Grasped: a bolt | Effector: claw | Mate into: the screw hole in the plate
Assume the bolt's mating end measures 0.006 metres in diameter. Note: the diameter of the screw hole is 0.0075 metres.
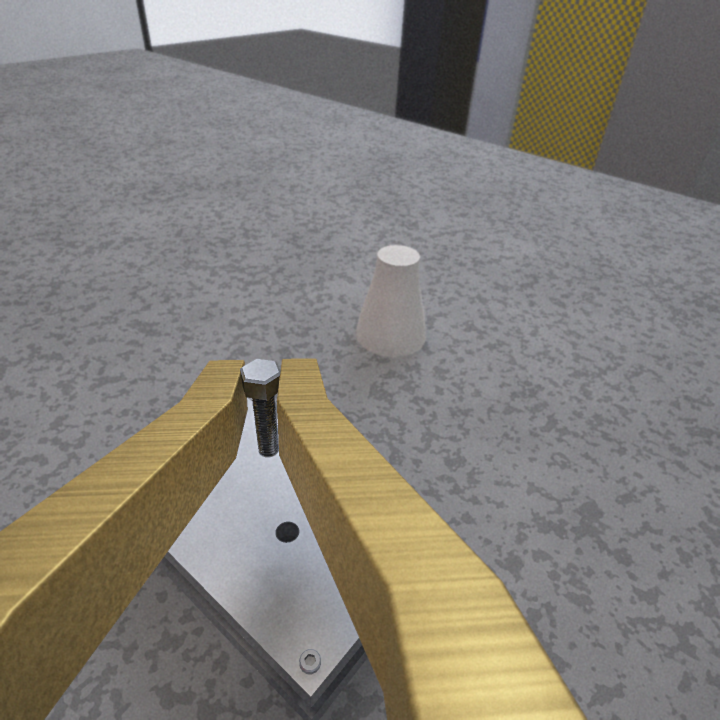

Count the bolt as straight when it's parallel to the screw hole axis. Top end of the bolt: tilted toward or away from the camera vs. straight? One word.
away
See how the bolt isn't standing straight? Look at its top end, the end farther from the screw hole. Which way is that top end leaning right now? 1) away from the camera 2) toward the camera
1
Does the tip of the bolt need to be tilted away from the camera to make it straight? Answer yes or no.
yes
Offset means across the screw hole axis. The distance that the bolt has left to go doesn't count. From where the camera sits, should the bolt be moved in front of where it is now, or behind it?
in front
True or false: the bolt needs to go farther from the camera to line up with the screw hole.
False
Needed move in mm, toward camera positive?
5.6 mm
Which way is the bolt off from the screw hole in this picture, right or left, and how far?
Left, 3.2 mm
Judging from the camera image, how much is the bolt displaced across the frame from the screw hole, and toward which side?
3.2 mm toward the left
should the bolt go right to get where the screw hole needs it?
yes
